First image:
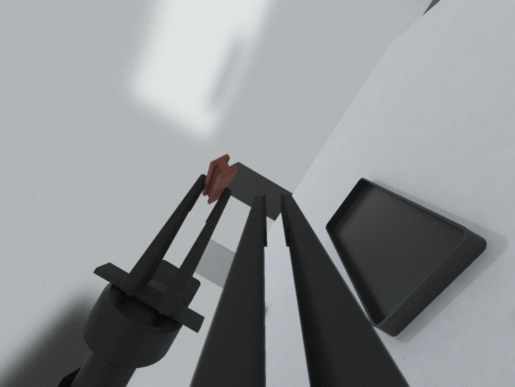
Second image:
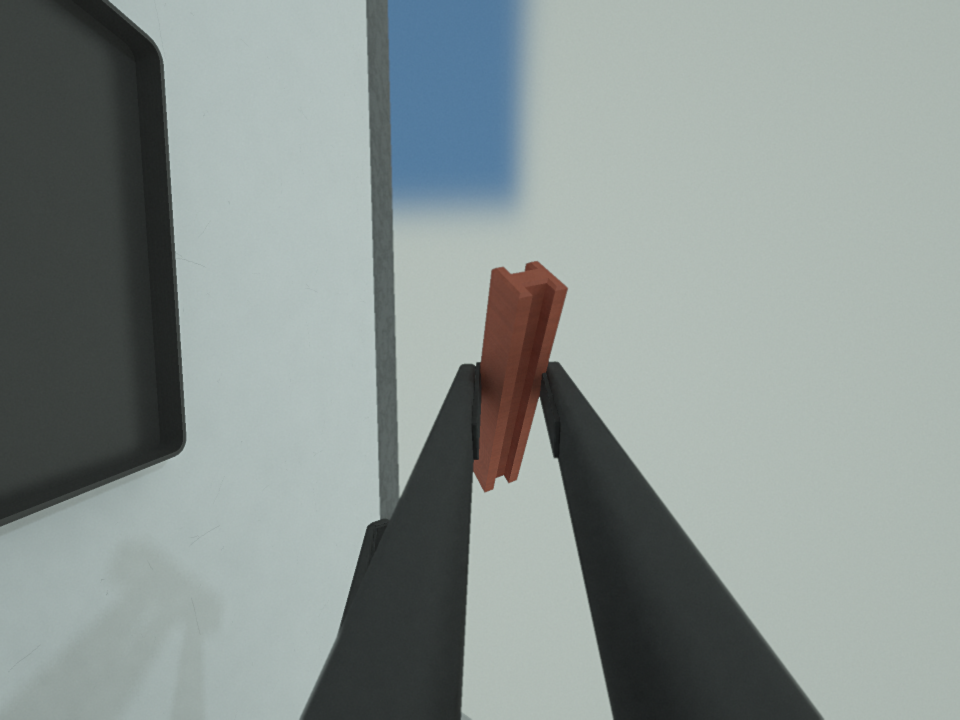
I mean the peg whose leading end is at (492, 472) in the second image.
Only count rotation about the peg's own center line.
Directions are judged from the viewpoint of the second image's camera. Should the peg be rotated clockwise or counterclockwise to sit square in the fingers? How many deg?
Clockwise, 26°
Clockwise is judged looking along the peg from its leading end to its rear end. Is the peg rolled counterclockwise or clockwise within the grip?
Clockwise
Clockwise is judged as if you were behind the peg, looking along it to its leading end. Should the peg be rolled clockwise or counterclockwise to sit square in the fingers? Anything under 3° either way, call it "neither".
Clockwise
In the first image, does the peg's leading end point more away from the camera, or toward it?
Toward
